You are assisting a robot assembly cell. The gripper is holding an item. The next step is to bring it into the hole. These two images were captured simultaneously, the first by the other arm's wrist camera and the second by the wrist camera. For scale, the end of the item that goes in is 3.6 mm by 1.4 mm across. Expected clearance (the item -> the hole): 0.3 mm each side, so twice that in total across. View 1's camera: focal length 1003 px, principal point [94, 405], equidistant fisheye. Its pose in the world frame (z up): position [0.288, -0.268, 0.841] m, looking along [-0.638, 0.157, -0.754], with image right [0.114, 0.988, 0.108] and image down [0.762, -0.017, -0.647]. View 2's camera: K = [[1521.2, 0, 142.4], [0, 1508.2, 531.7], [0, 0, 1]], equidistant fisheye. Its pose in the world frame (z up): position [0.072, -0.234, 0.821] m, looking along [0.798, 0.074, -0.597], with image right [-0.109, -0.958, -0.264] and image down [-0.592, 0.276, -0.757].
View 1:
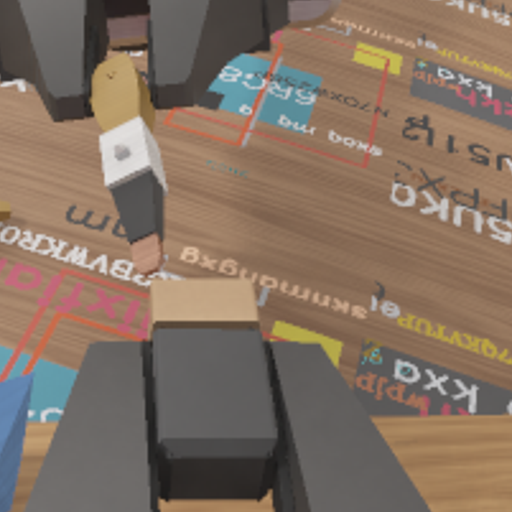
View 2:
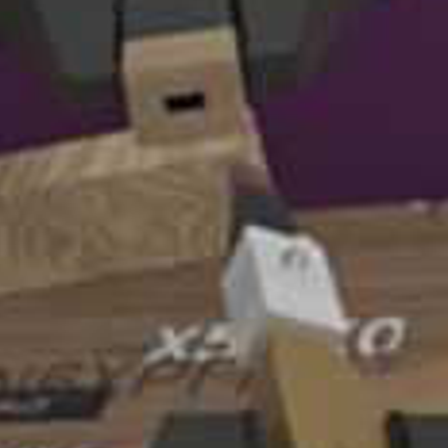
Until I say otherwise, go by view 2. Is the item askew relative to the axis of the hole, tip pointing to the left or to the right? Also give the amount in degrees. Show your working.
Tip at [245, 167]
30 mm back along its center line: [292, 346]
If it were straight, that would be at [267, 342]
The difference has a component of 25.6 px to the right
At about 13.16 px/mm, that's 25.6 / 13.16 = 1.9 mm
Its tail end leans asin(1.9 / 30) = 4° that way, so its tip points to the left
Answer: 4° left
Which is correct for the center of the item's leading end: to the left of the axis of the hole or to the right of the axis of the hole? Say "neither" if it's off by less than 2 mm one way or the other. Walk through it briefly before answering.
Tip at [245, 167], hole at [185, 102]
Gap along the axis ≈ 9.7 mm
Pushed straight in, it lands at [239, 124]
Its miss has a component of 51.6 px to the right
Scale that way ≈ 10.29 px/mm
Offset = 51.6 / 10.29 = 5.0 mm
Answer: Right
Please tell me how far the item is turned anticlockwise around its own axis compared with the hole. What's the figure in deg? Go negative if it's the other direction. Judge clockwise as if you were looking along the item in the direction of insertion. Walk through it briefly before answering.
Across its tip, its midline runs from [235, 164] to [254, 170]
Matched to the hole, that would run from [235, 169] to [255, 166]
So it's rolled about 28° clockwise
Answer: -28
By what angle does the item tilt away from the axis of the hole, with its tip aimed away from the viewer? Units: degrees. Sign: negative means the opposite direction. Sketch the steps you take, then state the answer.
If it were straight, the item would be seen about 27° from end-on
It's seen about 28° from end-on
Its tail end leans 28 - 27 = 1° away from the viewer, so its tip points toward the viewer
Answer: -1
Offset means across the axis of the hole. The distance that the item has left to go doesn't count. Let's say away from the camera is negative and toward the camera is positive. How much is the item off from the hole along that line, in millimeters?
-2.9 mm
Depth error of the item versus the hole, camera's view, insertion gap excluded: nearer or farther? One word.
farther
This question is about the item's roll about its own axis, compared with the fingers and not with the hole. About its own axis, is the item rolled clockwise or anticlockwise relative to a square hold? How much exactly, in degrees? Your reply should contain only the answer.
20° clockwise
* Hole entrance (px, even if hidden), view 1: [199, 308]
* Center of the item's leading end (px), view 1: [151, 272]
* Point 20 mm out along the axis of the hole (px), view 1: [187, 201]
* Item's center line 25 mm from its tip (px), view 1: [132, 161]
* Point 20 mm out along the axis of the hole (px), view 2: [190, 195]
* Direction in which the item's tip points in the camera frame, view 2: [-0.07, -0.65, 0.75]
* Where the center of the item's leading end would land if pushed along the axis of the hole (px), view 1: [154, 328]
